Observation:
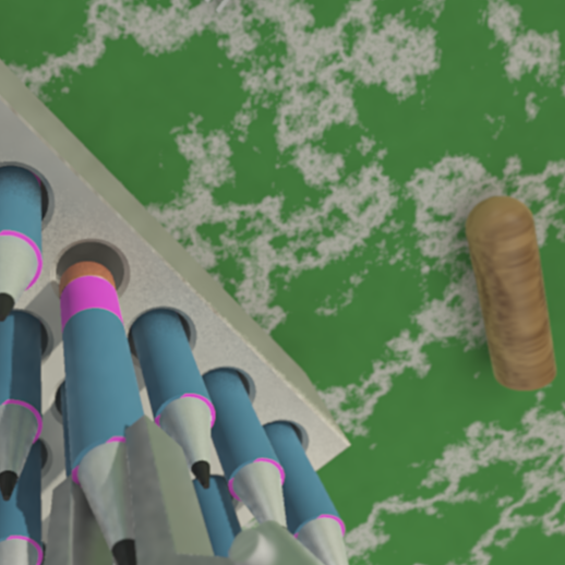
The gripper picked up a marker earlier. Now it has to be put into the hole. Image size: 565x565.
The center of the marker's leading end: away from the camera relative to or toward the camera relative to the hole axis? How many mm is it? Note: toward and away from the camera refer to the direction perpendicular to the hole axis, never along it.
1.4 mm away
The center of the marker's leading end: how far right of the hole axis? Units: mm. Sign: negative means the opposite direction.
-1.7
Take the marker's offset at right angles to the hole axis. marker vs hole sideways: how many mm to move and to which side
1.7 mm, right
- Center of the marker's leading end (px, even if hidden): (86, 285)
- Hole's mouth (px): (90, 275)
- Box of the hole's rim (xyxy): [55, 243, 124, 305]
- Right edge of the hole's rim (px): (124, 270)
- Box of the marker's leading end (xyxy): [62, 263, 110, 306]
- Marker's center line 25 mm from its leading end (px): (92, 326)
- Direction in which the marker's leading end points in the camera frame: [-0.15, -0.42, 0.89]
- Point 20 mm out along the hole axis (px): (95, 306)
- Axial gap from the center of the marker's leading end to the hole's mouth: 3.4 mm
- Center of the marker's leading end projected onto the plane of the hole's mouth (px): (85, 280)
